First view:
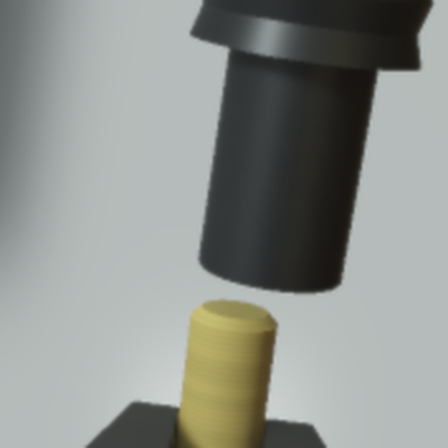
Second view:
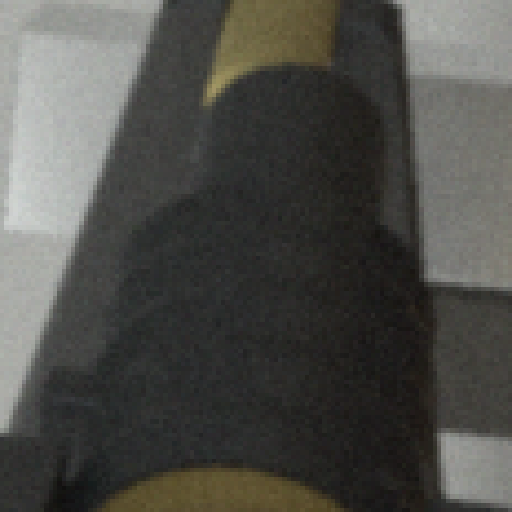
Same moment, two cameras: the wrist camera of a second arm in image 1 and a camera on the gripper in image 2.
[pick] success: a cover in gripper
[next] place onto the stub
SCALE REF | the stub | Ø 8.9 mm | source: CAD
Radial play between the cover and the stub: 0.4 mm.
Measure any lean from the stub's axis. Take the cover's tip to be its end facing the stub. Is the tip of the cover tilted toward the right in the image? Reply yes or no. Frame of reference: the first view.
no

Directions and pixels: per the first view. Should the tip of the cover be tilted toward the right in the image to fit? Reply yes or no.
yes

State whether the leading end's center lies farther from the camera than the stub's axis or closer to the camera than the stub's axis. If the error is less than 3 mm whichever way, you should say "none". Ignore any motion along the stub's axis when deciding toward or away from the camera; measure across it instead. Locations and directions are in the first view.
none

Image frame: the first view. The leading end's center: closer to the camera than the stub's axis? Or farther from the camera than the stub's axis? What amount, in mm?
0.6 mm farther
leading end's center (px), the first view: [269, 273]
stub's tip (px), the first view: [235, 309]
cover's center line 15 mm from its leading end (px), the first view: [293, 125]
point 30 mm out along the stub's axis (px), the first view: [273, 8]
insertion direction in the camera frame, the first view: [-0.11, 0.96, 0.26]
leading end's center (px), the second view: [294, 143]
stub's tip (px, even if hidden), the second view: [261, 116]
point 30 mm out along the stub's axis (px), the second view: [210, 348]
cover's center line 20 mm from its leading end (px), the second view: [272, 299]
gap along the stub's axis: 4.0 mm
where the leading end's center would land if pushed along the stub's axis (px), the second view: [299, 116]
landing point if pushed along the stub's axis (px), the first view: [264, 311]

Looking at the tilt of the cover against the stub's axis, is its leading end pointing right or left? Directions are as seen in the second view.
left

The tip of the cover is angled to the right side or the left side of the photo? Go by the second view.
It is angled to the left side.
